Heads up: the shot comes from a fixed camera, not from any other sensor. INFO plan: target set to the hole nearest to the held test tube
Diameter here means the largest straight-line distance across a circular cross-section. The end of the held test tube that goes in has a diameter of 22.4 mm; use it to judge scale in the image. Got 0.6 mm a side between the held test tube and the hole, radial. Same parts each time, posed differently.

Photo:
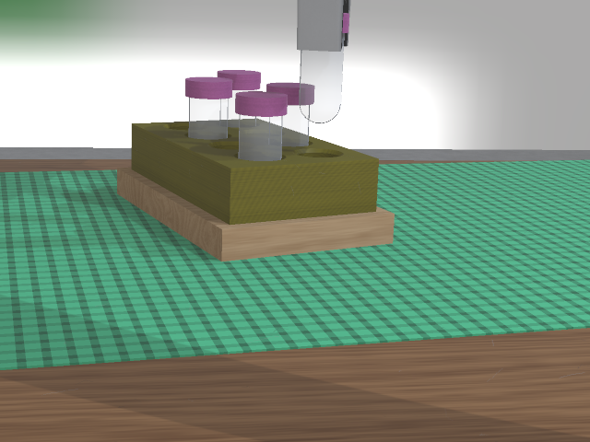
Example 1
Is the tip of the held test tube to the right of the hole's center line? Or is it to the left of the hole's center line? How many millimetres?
0.0 mm
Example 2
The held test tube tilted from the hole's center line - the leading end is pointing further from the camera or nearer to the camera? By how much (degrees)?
0 degrees
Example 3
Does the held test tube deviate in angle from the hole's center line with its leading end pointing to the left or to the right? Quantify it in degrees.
0 degrees

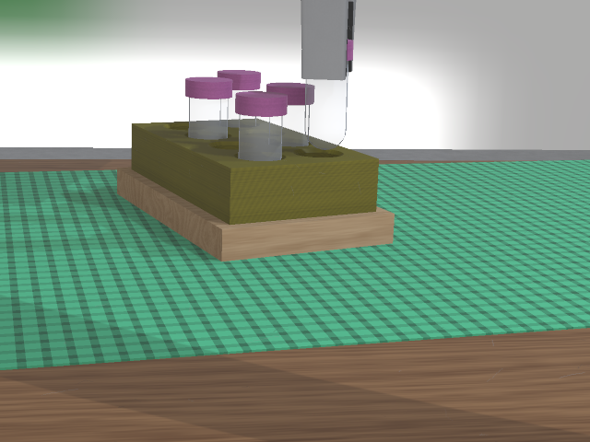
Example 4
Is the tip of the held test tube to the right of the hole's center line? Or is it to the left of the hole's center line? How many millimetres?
3.7 mm right
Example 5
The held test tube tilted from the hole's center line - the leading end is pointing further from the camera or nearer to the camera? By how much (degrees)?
1 degree further
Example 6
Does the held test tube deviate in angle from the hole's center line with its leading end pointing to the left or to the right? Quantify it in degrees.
1 degree right

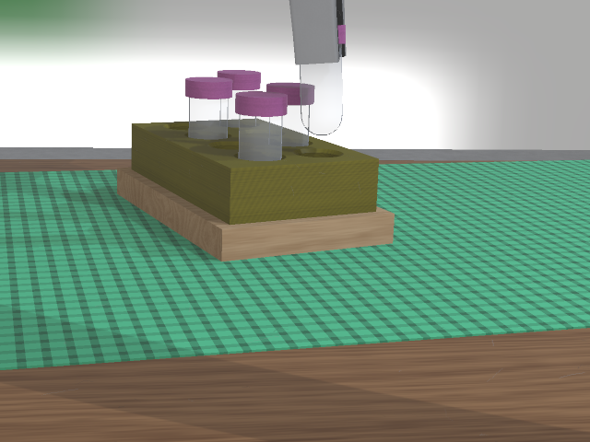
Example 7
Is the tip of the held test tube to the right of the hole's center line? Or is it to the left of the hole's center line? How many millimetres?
1.9 mm right
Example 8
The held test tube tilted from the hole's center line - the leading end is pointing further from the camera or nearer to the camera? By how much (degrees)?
3 degrees nearer
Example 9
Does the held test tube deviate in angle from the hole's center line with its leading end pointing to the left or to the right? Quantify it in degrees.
4 degrees right

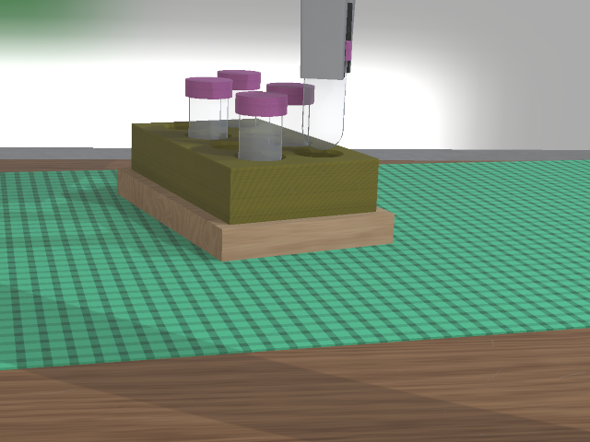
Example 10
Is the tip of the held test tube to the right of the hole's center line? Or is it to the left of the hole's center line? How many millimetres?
2.0 mm right
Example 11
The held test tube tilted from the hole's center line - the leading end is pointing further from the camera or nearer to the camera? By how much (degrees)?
1 degree nearer
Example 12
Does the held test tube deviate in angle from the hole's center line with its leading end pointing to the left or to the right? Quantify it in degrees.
0 degrees

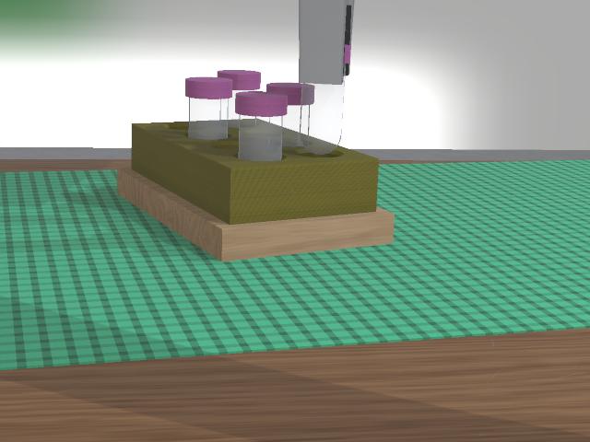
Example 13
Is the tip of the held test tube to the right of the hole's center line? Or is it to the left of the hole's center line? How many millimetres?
0.8 mm right
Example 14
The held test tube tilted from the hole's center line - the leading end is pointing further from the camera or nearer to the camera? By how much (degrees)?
5 degrees nearer
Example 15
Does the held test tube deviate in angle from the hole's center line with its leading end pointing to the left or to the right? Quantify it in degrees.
1 degree left

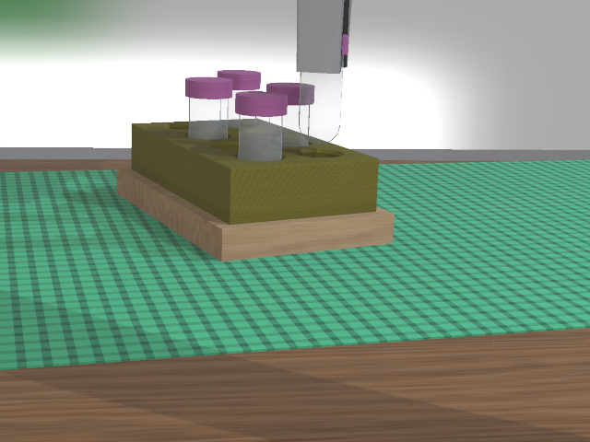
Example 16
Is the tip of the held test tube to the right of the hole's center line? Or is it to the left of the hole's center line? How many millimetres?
0.1 mm right
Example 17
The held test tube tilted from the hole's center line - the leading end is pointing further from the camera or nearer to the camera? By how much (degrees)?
0 degrees
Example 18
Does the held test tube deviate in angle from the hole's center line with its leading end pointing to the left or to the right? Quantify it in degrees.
0 degrees

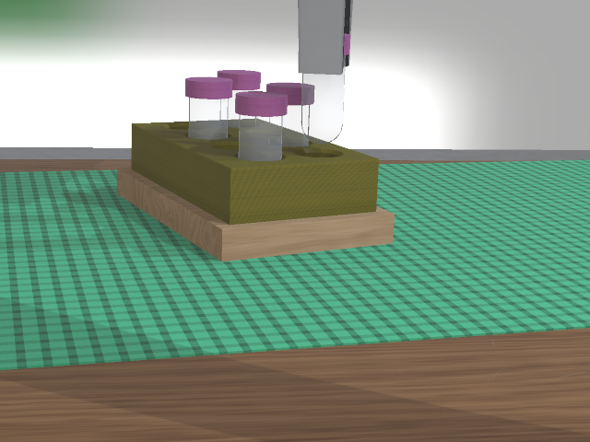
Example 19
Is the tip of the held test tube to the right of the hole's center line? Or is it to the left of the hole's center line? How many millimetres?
1.7 mm right
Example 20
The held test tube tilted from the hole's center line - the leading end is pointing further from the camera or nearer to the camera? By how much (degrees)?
1 degree further
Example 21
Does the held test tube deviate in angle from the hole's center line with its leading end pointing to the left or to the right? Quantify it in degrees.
1 degree right

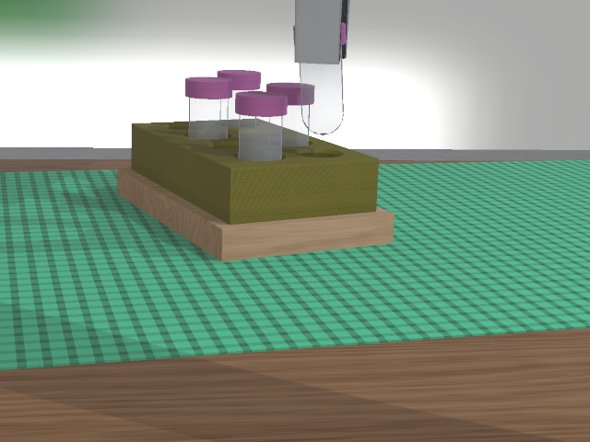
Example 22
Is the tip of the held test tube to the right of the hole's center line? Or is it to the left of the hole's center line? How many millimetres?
2.5 mm right
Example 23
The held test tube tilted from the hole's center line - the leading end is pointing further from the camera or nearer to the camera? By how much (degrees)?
5 degrees further
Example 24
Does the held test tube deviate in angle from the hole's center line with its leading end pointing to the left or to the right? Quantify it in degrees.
4 degrees right
